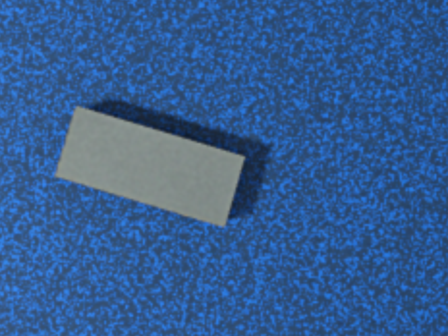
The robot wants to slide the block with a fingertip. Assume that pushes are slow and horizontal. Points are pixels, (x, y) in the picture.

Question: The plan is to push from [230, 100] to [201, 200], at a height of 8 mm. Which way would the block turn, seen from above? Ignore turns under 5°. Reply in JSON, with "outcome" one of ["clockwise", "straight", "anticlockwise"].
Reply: {"outcome": "clockwise"}
